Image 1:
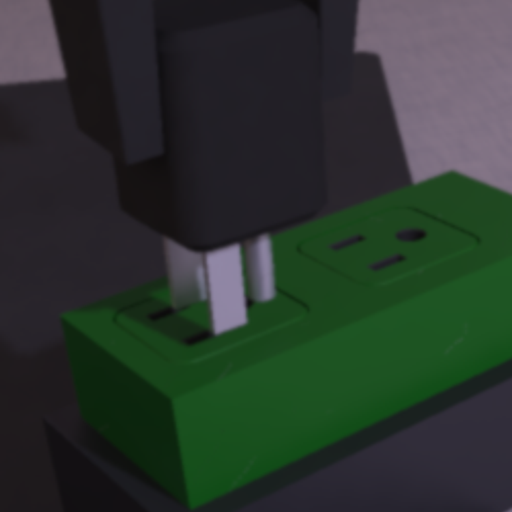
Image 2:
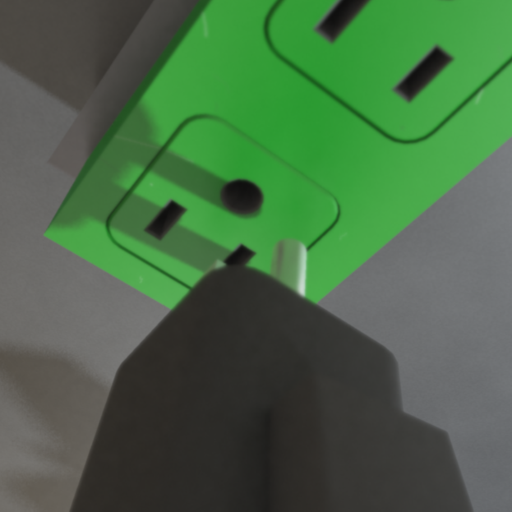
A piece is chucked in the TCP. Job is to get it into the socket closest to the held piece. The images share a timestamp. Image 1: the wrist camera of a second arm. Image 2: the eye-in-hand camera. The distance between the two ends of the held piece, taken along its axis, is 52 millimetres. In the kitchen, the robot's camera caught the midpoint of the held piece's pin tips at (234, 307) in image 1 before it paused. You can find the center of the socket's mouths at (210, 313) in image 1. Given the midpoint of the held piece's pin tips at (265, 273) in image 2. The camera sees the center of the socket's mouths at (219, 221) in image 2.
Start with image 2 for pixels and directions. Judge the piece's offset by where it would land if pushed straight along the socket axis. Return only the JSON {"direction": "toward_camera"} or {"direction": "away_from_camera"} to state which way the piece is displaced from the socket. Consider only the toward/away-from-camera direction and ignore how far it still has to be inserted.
{"direction": "away_from_camera"}
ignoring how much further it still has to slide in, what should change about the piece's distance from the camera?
make it closer
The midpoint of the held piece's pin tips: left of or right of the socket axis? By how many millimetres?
right, 8 mm
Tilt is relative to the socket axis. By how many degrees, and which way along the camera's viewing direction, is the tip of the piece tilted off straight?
2° away from the camera
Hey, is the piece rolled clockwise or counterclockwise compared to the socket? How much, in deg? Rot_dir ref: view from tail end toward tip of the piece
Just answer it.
0 degrees
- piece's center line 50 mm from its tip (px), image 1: (204, 18)
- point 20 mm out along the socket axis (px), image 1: (195, 211)
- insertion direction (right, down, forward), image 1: [0.07, 0.85, 0.52]
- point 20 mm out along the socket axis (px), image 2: (194, 318)
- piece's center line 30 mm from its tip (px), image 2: (244, 450)
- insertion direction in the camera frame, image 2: [0.11, -0.58, 0.81]
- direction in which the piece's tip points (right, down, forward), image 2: [0.09, -0.55, 0.83]
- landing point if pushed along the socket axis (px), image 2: (268, 253)
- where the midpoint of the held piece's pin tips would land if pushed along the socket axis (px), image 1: (237, 331)
